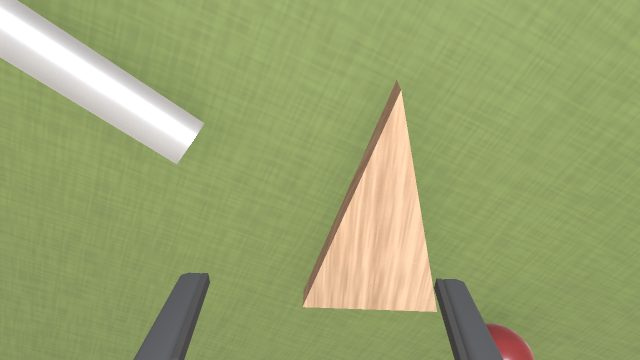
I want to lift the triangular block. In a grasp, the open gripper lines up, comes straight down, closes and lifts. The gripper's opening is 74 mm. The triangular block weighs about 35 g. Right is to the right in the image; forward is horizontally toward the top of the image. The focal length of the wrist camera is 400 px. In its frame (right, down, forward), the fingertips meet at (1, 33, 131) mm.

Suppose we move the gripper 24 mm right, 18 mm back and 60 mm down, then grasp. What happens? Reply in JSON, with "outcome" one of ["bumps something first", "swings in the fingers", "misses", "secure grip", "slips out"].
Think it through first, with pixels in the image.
Open fingertips: (296, 211) and (451, 215)
Their height above the table: 9 mm
Way in: clear.
The fingers overlap it by 4 mm from their tips.
Width at the pads: 37 mm
Once gripped, the pads press on it about 15° from head-on.
Weight: about 35 g
Center of mass: (376, 244), 22 mm horizontally from the middle of where it's gripped
The pads can hold that.
Answer: {"outcome": "secure grip"}
